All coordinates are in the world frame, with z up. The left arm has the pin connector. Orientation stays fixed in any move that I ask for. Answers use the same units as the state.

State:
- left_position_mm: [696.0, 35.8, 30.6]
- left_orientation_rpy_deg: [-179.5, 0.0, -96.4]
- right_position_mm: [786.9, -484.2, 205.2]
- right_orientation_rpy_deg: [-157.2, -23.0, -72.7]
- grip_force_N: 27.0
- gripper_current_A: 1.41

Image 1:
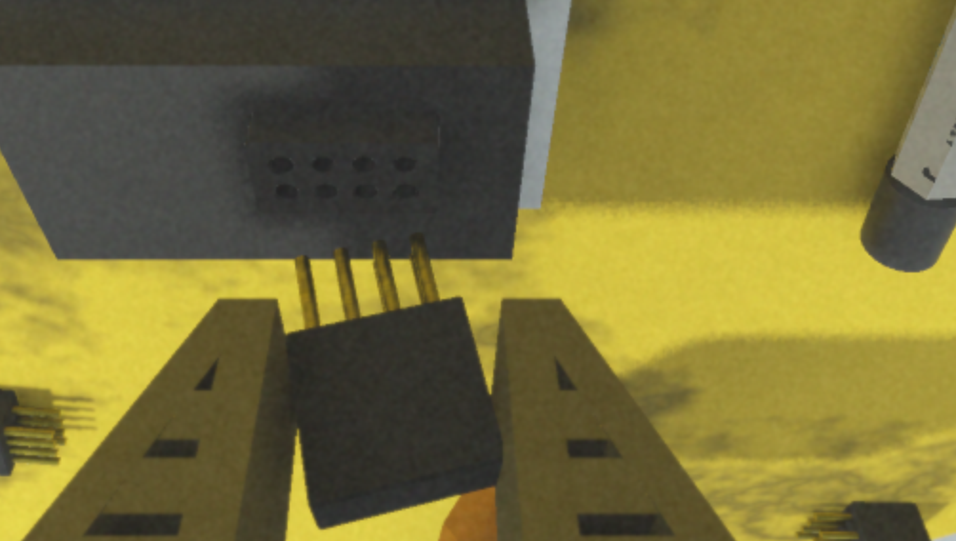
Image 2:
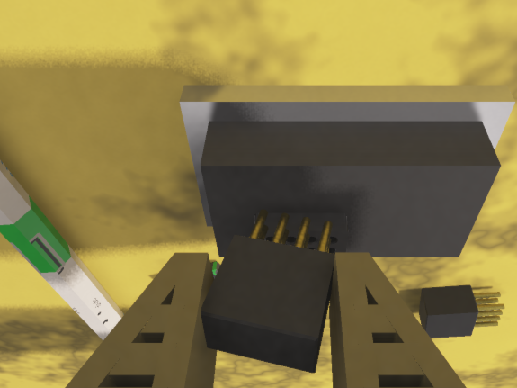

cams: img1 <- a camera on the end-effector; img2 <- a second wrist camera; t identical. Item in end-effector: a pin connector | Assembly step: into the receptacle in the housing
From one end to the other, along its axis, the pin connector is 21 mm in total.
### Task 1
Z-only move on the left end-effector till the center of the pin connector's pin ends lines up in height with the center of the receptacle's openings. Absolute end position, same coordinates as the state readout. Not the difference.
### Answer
[696.0, 35.8, 28.8]

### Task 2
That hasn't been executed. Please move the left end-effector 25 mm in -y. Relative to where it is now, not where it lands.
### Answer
[0.0, -25.0, 0.0]
